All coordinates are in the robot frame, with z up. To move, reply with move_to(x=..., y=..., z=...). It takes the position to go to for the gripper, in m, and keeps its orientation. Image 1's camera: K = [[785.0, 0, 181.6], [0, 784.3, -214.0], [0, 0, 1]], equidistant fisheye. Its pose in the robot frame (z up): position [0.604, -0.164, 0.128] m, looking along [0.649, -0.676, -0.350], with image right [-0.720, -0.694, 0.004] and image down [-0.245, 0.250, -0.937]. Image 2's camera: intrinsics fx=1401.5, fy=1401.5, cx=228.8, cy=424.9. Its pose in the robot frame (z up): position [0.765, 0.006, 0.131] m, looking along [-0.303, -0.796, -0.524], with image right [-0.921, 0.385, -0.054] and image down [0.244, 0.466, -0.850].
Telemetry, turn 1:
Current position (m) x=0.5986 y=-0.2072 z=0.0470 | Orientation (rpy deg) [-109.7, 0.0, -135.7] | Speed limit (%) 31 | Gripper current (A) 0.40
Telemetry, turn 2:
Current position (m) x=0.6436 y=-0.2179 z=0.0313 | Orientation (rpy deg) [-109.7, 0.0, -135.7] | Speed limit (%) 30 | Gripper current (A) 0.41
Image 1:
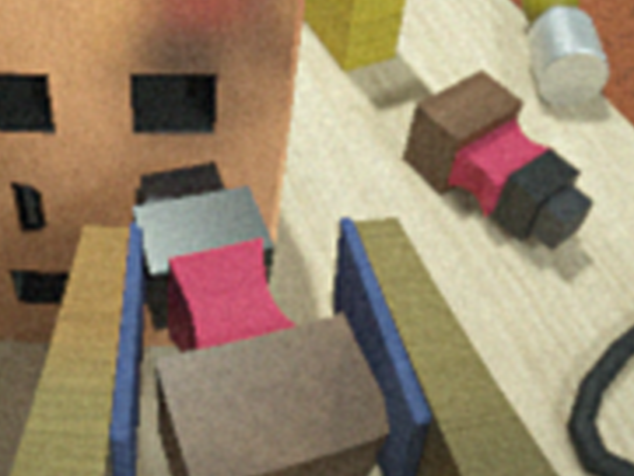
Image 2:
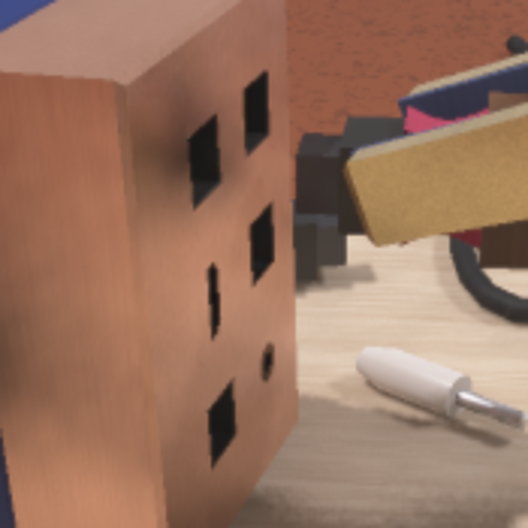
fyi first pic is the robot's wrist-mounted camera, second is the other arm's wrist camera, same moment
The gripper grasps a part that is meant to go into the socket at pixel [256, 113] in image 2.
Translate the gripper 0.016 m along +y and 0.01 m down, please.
move_to(x=0.6436, y=-0.2019, z=0.0213)
